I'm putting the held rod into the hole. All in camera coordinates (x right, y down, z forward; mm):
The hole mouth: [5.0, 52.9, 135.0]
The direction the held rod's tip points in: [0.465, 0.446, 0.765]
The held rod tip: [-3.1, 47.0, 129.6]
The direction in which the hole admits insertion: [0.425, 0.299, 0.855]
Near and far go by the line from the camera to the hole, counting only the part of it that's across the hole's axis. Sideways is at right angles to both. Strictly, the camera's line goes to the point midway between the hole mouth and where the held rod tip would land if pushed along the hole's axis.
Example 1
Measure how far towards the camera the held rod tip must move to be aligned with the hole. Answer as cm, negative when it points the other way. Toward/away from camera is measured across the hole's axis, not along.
0.41

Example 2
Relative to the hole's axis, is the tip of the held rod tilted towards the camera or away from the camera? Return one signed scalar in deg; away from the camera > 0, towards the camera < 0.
-2

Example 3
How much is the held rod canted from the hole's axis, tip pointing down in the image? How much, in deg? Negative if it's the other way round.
10

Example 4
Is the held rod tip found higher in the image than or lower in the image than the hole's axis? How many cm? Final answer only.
0.40 cm higher
